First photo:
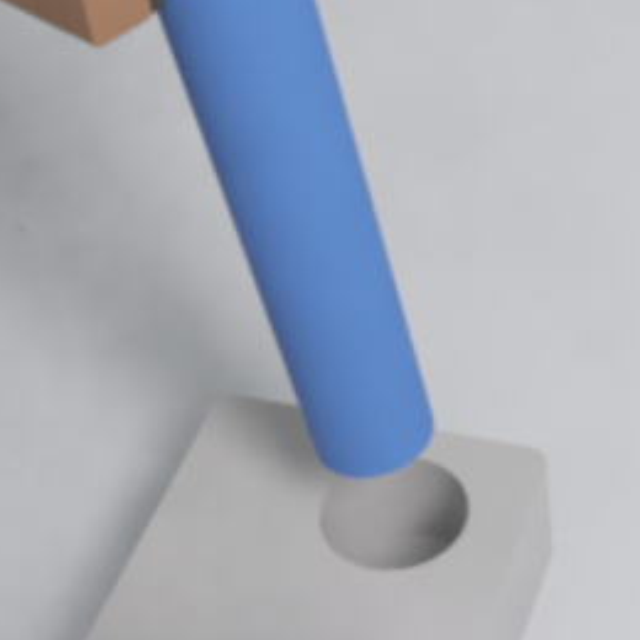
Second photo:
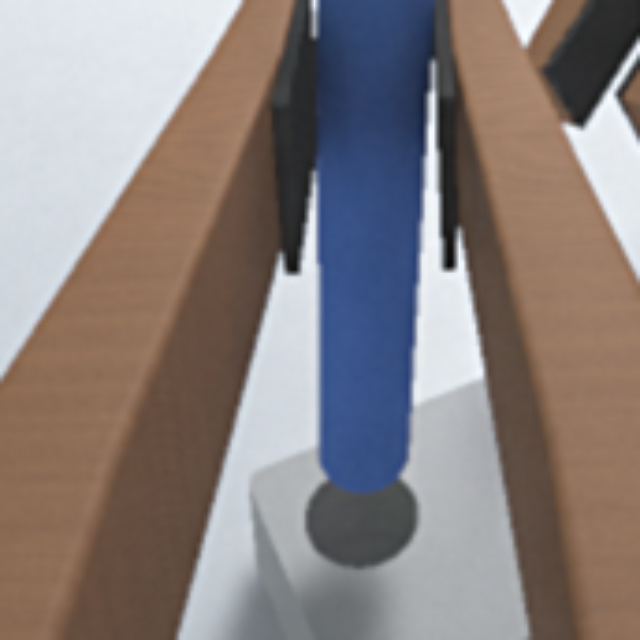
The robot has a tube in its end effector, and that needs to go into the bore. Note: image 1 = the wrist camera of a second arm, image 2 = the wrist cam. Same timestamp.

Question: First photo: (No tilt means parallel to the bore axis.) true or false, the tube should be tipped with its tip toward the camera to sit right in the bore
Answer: false
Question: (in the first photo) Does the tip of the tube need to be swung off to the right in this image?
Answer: No.
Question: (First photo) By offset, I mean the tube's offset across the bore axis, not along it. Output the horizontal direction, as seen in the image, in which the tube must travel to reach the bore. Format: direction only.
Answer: right
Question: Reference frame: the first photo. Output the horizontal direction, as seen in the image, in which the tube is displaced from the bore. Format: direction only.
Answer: left
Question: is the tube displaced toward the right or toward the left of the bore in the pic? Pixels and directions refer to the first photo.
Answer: toward the left
